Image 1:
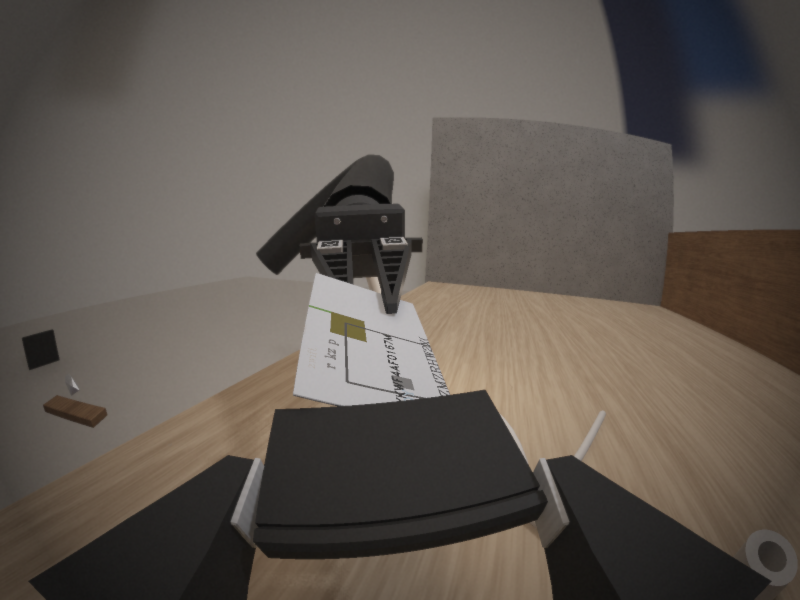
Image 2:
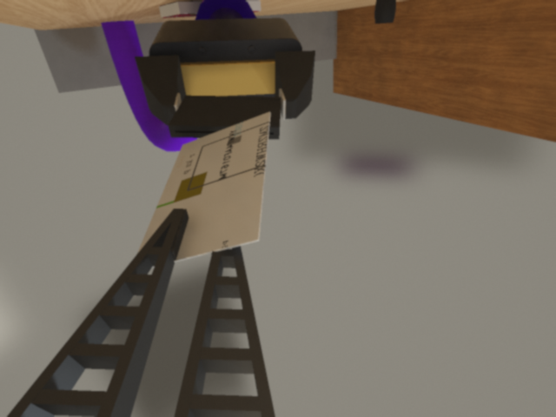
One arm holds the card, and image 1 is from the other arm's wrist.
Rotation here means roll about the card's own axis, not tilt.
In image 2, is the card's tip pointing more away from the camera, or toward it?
away
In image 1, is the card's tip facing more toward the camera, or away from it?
toward
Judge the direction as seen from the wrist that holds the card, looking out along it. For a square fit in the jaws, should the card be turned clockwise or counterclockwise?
clockwise
